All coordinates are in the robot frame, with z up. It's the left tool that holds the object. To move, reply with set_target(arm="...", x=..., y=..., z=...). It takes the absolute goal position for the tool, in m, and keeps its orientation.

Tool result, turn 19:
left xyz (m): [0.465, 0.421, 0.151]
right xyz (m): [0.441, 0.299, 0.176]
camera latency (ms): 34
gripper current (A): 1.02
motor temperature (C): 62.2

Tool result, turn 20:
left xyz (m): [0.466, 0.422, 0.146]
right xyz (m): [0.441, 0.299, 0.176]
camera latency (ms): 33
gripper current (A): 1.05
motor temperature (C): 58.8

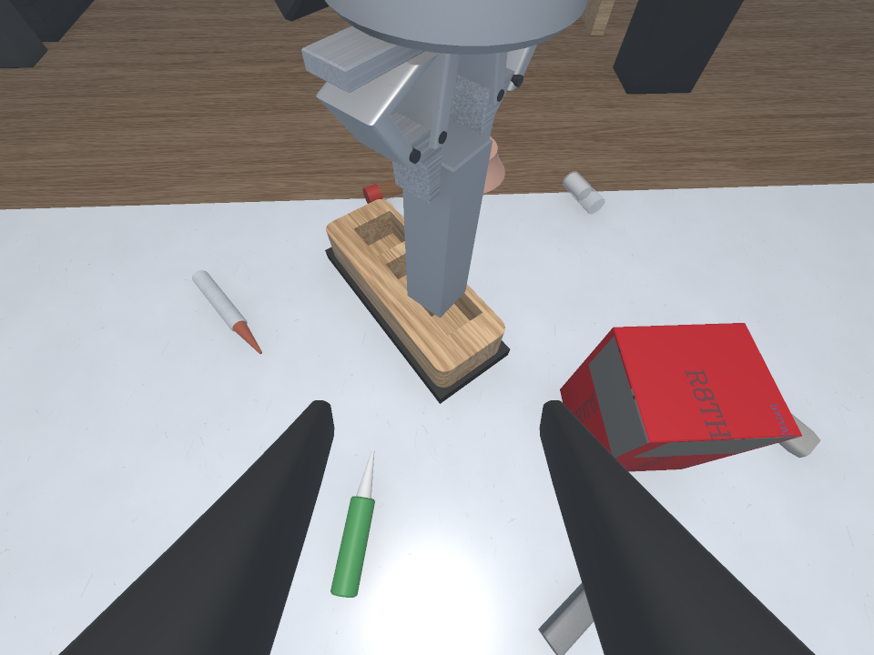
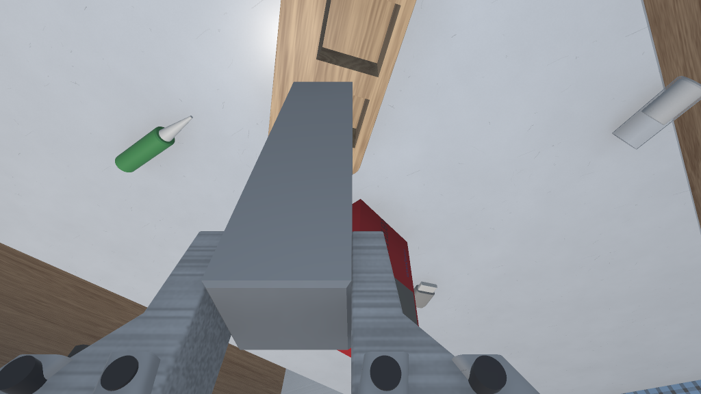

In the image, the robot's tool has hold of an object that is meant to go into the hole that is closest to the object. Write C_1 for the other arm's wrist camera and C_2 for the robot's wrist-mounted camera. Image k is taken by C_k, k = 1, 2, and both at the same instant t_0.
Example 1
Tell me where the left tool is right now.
[0.466, 0.422, 0.146]
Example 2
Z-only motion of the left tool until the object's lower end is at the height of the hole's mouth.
set_target(arm="left", x=0.466, y=0.422, z=0.133)
